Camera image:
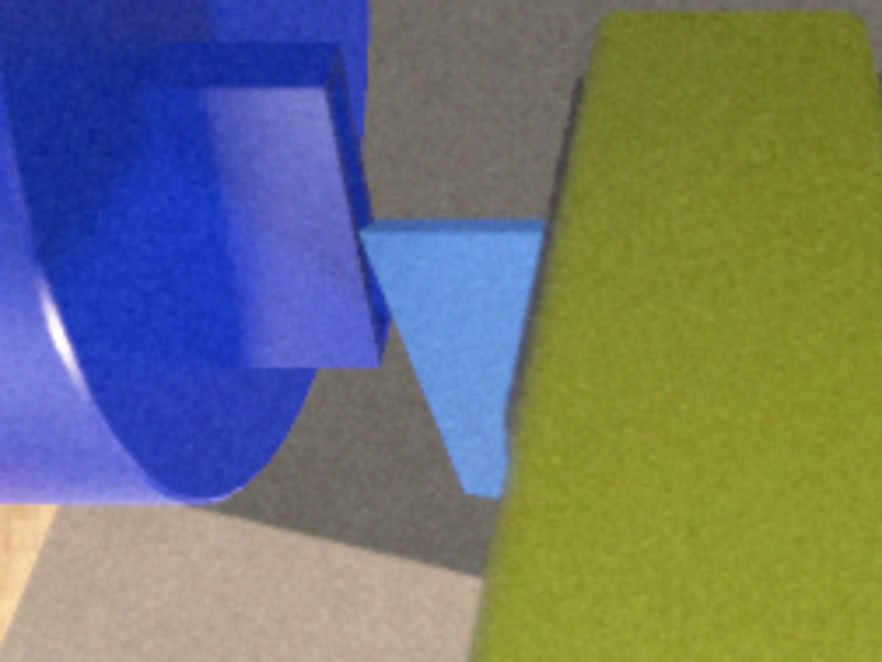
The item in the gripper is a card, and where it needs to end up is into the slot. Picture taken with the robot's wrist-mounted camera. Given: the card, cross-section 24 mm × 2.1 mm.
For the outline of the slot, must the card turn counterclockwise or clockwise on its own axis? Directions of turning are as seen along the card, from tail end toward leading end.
Counterclockwise
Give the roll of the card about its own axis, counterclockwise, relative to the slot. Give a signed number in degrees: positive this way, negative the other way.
-12
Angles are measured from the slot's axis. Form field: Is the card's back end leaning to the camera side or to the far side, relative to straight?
The back end leans 32° to the camera side.
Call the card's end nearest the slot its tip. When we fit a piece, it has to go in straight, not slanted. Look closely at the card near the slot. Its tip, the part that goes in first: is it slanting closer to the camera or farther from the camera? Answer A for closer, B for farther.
B
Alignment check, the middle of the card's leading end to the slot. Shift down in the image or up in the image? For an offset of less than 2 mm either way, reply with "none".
Up
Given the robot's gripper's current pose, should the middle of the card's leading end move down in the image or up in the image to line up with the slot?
Up
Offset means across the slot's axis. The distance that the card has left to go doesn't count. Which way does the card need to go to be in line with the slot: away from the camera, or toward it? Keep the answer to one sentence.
It needs to go toward the camera.
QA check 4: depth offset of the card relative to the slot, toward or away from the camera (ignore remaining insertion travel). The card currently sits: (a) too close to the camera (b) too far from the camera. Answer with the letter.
b
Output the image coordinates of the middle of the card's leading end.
(420, 360)
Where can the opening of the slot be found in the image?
(361, 213)
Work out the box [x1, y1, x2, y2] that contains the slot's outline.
[331, 69, 387, 342]
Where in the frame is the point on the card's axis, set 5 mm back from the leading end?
(469, 363)
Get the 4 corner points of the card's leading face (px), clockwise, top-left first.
(357, 233), (375, 219), (478, 477), (463, 493)
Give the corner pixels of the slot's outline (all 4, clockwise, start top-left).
(339, 69), (387, 317), (381, 342), (331, 93)
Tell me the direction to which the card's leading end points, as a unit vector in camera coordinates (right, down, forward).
[-0.85, 0.03, 0.53]
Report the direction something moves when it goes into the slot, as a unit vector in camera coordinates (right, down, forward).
[-1.00, 0.00, 0.00]
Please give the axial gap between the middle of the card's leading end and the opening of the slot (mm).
3.7
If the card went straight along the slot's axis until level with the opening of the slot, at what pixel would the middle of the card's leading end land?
(373, 360)
